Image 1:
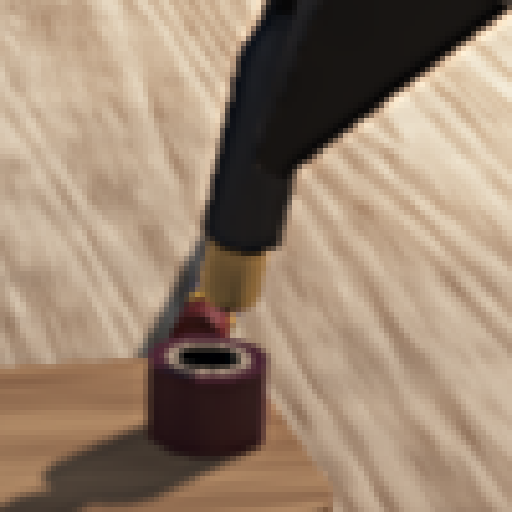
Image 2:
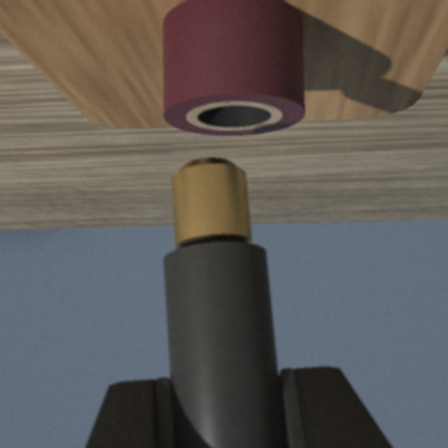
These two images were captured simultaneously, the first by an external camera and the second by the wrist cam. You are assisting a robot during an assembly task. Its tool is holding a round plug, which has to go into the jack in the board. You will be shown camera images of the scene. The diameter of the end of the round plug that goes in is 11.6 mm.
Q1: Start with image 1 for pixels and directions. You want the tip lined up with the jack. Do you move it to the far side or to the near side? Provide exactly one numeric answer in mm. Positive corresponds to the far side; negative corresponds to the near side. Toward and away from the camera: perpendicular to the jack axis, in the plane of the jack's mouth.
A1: -5
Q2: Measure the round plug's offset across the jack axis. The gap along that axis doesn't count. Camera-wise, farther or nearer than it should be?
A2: Farther
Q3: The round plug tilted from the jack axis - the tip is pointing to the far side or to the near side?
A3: far side
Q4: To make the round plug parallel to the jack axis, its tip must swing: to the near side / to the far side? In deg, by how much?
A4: near side, 2°
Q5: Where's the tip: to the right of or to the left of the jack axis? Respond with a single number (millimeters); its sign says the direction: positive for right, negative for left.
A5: 3
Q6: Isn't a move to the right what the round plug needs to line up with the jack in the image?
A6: No
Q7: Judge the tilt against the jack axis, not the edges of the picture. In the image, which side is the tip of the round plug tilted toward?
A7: Left
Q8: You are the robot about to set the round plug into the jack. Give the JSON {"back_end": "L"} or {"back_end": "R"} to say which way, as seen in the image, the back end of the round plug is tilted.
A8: {"back_end": "R"}
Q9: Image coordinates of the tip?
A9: [226, 303]
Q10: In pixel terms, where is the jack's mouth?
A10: [208, 357]
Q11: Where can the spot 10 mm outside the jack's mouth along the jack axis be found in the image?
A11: [210, 306]
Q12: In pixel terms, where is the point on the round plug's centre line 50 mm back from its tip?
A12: [281, 50]
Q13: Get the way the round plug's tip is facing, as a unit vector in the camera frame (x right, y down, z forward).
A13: [-0.16, 0.94, 0.30]
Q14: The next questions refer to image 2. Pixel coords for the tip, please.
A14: [207, 167]
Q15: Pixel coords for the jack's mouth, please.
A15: [234, 116]
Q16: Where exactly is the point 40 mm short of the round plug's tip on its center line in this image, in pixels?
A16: [229, 437]
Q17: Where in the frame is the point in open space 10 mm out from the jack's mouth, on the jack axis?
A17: [235, 178]
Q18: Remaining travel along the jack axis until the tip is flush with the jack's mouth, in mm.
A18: 9 mm
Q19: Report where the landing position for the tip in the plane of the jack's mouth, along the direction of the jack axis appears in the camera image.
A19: [206, 109]
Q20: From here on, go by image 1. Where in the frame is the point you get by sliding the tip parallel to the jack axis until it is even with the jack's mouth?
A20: [225, 348]
